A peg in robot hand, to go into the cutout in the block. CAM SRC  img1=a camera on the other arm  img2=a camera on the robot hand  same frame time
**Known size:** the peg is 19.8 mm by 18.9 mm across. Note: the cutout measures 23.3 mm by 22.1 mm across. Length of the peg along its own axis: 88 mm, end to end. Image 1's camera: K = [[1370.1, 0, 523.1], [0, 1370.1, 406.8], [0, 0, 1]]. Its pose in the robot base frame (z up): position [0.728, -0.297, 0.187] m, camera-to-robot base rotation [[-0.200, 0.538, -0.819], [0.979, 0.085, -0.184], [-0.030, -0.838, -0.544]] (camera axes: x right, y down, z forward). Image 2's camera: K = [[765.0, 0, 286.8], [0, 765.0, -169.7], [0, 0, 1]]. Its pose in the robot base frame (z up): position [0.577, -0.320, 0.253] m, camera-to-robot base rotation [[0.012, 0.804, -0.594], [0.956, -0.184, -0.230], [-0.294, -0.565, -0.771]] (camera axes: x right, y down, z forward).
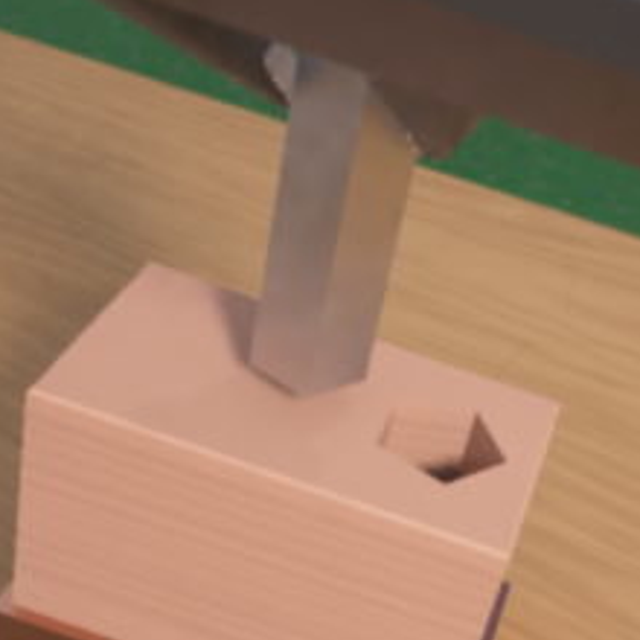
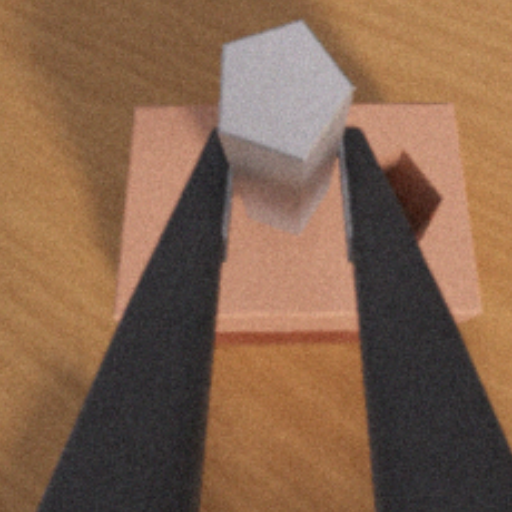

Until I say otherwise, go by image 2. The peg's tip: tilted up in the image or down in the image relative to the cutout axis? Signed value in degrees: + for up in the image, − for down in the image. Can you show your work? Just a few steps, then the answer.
Tip at (284, 189)
50 mm back along its center line: (282, 144)
If it were straight, that would be at (284, 129)
The difference has a component of 14.1 px down in the image
At about 5.73 px/mm, that's 14.1 / 5.73 = 2.5 mm
Its tail end leans asin(2.5 / 50) = 3° that way, so its tip points up in the image
Answer: 3
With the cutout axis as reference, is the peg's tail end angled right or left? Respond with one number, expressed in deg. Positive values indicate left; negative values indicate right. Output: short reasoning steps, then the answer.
Tip at (284, 189)
50 mm back along its center line: (282, 144)
If it were straight, that would be at (284, 129)
The difference has a component of 1.1 px left
At about 5.49 px/mm, that's 1.1 / 5.49 = 0.2 mm
Its tail end leans asin(0.2 / 50) = 0° that way
Answer: 0
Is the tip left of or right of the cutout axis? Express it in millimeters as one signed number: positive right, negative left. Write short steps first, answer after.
Tip at (284, 189), cutout at (392, 199)
Gap along the axis ≈ 5.2 mm
Pushed straight in, it lands at (284, 194)
Its miss has a component of 107.6 px left
Scale that way ≈ 4.16 px/mm
Offset = 107.6 / 4.16 = 25.9 mm
Answer: -25.9
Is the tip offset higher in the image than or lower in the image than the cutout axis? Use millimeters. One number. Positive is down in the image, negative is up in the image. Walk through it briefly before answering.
Tip at (284, 189), cutout at (392, 199)
Gap along the axis ≈ 5.2 mm
Pushed straight in, it lands at (284, 194)
Its miss has a component of 5.2 px up in the image
Scale that way ≈ 4.53 px/mm
Offset = 5.2 / 4.53 = 1.1 mm
Answer: -1.1
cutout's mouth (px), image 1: (440, 438)
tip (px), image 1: (308, 362)
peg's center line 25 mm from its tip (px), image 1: (331, 242)
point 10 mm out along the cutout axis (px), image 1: (454, 393)
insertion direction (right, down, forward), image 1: [-0.26, 0.78, 0.57]
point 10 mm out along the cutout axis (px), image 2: (397, 190)
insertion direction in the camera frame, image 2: [0.00, 0.59, 0.80]
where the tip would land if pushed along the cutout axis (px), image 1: (303, 385)
